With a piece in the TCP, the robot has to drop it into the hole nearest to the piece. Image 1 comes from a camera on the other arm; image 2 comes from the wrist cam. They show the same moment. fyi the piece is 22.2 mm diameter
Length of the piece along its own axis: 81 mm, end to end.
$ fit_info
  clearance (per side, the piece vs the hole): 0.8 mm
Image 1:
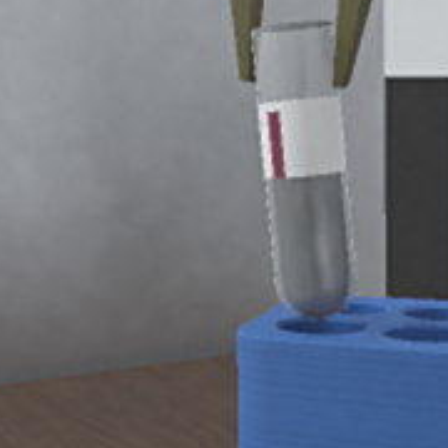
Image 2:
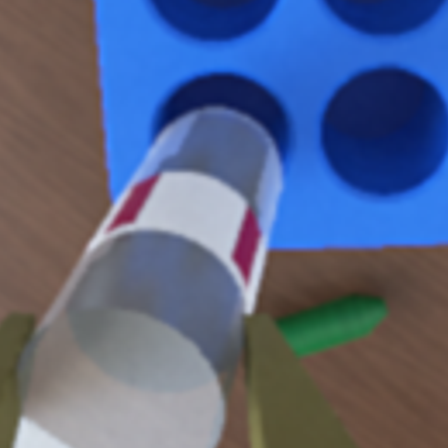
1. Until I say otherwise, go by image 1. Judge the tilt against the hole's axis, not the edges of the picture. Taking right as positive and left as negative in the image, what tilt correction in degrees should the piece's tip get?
-5°
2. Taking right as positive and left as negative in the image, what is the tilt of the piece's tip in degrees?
5°
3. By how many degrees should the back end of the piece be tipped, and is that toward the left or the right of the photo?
5°, toward the right.
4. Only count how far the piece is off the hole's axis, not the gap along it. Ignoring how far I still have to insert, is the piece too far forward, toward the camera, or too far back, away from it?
It's too far forward.
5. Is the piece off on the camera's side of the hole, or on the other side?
the camera's side
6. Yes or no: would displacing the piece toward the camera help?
No
